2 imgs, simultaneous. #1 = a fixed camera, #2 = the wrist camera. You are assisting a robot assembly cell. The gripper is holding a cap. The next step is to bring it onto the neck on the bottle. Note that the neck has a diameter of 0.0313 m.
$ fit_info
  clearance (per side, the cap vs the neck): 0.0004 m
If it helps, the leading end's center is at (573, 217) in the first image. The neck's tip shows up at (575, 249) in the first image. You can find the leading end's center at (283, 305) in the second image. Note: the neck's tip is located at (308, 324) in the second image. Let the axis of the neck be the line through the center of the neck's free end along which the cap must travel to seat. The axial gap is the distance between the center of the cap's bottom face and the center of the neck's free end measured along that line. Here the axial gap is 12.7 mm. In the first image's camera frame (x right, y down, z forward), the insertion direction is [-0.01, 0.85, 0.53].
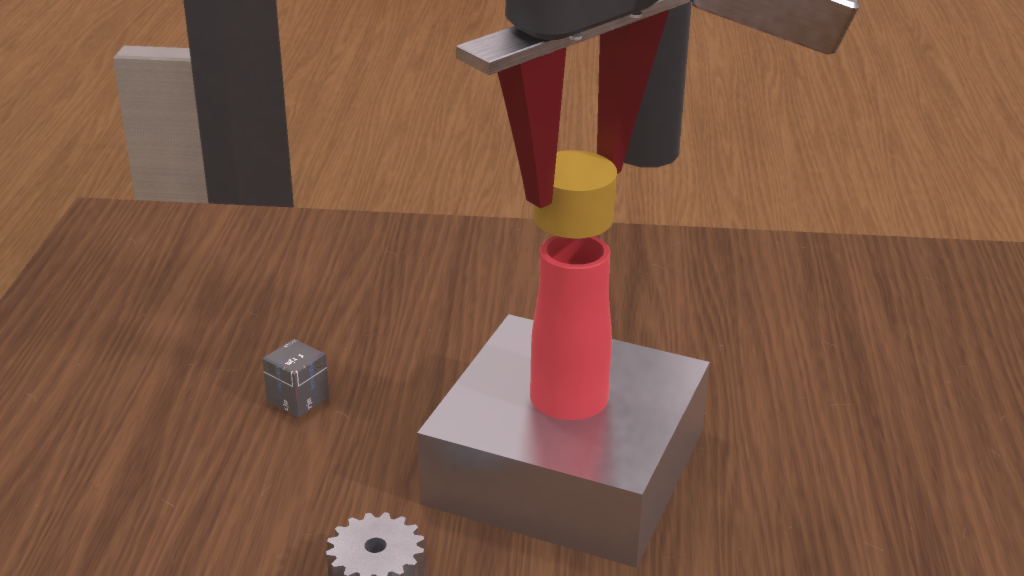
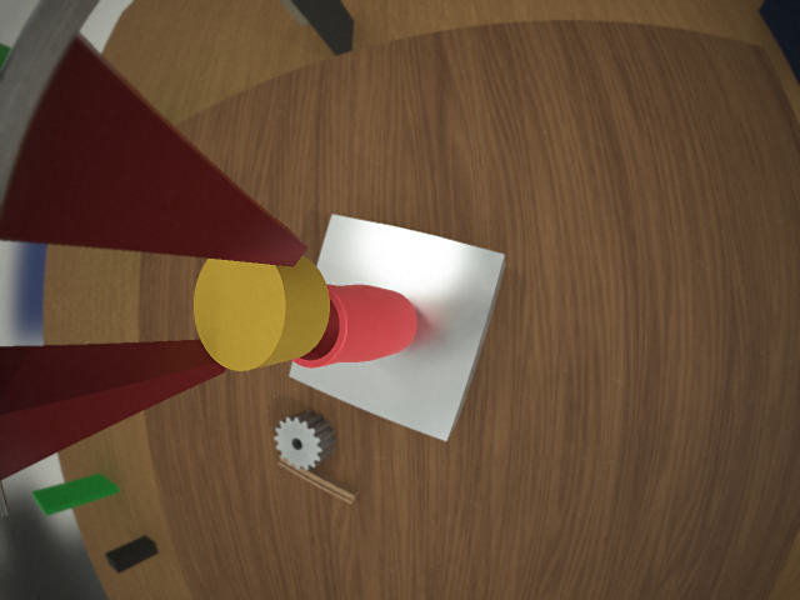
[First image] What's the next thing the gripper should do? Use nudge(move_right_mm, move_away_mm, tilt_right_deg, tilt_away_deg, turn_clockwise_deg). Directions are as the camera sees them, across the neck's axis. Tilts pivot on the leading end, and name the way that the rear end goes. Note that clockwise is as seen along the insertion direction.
nudge(1.5, -6.5, -1, 2, 0)
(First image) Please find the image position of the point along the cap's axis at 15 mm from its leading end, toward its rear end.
(574, 188)
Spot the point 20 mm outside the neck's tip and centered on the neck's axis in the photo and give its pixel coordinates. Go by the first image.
(576, 210)
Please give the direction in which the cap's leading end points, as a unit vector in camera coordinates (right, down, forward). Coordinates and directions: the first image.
[-0.03, 0.82, 0.56]
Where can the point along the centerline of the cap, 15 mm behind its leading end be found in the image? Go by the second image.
(254, 305)
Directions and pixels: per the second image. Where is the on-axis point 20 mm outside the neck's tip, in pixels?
(274, 325)
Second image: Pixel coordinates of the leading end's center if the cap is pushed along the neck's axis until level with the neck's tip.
(304, 306)
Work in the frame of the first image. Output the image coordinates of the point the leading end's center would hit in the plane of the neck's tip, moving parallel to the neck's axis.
(572, 242)
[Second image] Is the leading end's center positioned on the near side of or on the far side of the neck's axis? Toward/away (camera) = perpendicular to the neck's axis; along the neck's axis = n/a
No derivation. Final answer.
far side
